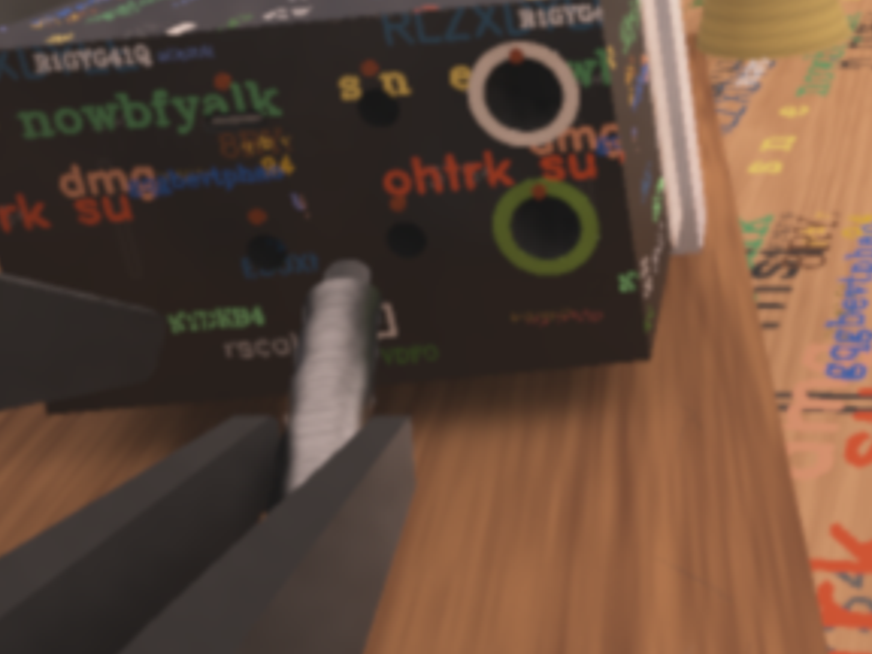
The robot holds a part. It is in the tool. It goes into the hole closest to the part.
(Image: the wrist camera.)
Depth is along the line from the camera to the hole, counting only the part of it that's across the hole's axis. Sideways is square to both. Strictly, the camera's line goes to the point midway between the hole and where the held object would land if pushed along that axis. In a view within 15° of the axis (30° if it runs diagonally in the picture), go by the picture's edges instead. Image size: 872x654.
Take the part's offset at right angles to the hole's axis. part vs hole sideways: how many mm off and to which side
3.3 mm, left
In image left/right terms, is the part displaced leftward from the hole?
Yes
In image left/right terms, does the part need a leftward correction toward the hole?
No
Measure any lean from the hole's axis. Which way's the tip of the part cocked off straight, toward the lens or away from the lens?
Toward
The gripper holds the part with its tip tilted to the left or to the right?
The tip is tilted to the left.
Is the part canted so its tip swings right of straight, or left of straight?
Left
